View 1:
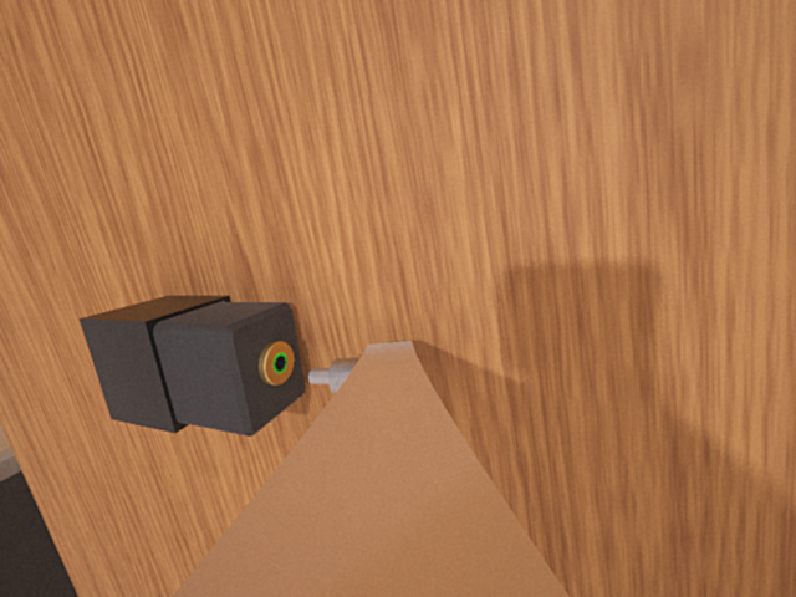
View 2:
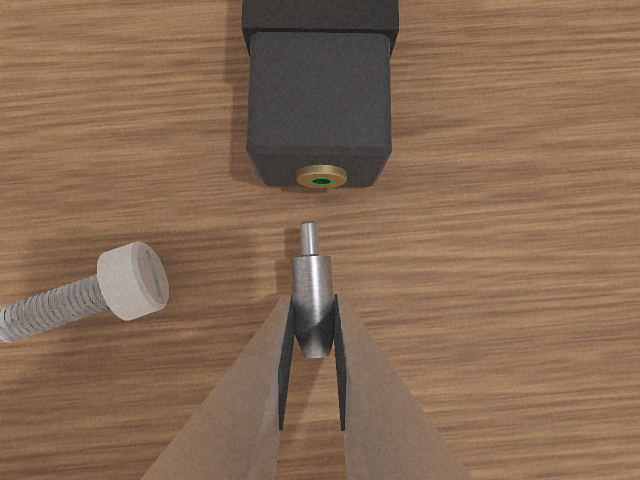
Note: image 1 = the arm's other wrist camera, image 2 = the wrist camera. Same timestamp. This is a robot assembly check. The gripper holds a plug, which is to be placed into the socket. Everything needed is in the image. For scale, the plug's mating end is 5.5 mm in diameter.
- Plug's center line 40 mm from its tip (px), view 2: (316, 355)
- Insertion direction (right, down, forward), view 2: [0.01, -0.99, 0.15]

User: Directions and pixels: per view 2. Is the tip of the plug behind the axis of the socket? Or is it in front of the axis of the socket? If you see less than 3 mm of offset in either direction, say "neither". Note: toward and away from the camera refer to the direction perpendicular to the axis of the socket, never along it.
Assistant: neither
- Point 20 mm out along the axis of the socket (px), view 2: (320, 244)
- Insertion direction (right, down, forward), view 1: [-0.92, 0.00, 0.39]
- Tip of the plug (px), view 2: (308, 222)
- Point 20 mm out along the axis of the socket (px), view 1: (326, 367)
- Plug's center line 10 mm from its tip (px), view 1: (335, 376)
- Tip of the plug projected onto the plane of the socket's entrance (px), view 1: (282, 373)
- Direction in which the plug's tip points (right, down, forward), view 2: [-0.06, -0.99, 0.11]

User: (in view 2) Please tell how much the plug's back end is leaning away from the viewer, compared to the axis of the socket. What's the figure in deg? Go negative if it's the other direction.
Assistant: 2
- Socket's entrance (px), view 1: (280, 363)
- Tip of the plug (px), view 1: (311, 376)
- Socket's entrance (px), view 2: (321, 181)
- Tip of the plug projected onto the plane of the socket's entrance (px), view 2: (308, 181)

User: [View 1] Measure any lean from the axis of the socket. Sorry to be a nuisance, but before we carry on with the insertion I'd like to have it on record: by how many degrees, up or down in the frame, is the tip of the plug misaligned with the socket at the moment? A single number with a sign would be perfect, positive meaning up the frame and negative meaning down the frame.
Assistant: -5°
